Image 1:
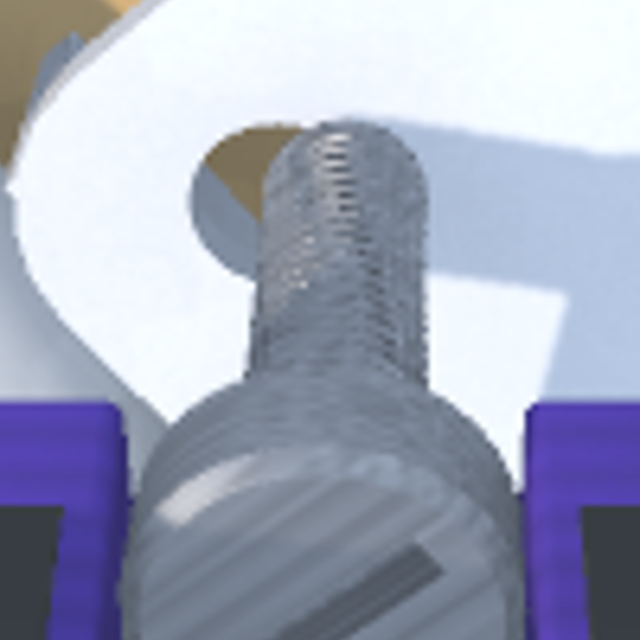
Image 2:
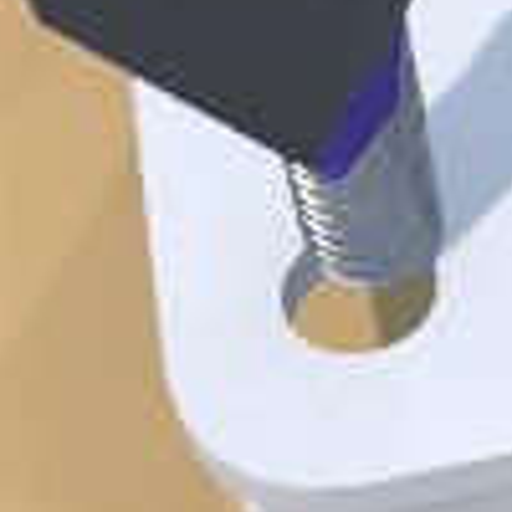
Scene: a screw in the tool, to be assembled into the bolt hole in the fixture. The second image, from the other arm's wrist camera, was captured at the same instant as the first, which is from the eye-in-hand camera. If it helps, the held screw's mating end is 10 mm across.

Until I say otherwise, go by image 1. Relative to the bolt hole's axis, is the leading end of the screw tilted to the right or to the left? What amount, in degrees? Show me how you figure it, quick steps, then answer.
Leading end at x=346, y=189
30 mm back along its center line: x=330, y=466
If it were straight, that would be at x=339, y=452
The difference has a component of 7.4 px to the left
At about 19.8 px/mm, that's 7.4 / 19.8 = 0.4 mm
Its rear end leans asin(0.4 / 30) = 1° that way, so its leading end points to the right
Final answer: 1 deg right
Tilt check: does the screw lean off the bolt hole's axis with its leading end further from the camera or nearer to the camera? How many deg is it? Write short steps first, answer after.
Leading end at x=346, y=189
30 mm back along its center line: x=330, y=466
If it were straight, that would be at x=339, y=452
The difference has a component of 15.2 px further from the camera
At about 16.74 px/mm, that's 15.2 / 16.74 = 0.9 mm
Its rear end leans asin(0.9 / 30) = 2° that way, so its leading end points nearer to the camera
Final answer: 2 deg nearer
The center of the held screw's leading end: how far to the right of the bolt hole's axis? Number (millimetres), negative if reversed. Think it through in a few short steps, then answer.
Leading end at x=346, y=189, bolt hole at x=278, y=205
Gap along the axis ≈ 0.3 mm
Pushed straight in, it lands at x=346, y=187
Its miss has a component of 67.4 px to the right
Scale that way ≈ 16.41 px/mm
Offset = 67.4 / 16.41 = 4.1 mm
Final answer: 4.1
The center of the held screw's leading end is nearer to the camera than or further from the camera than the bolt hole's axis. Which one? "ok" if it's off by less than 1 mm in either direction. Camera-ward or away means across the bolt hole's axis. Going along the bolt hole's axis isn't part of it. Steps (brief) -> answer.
Image 1: leading end at x=346, y=189, bolt hole at x=278, y=205
Image 2: leading end at x=375, y=237, bolt hole at x=359, y=289
Let g be the gap along the axis, d the offset away from image 1's camera, and s the offset to the right in image 1
s ≈ 4.1 mm
In image 1 it looks -1.3 mm out along the axis: 0.44 g + 0.9 d - 0.03 s = -1.3
In image 2 it looks 3.2 mm out along the axis: 0.62 g - 0.57 d + 0.53 s = 3.2
Solving: g = 0.3 mm, d = -1.5 mm
Final answer: nearer
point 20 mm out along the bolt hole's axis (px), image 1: x=265, y=370
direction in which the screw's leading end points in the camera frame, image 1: [0.01, -0.58, 0.82]
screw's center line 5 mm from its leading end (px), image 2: x=365, y=192
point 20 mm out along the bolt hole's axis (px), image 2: x=309, y=95
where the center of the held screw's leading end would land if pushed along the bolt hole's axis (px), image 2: x=375, y=239
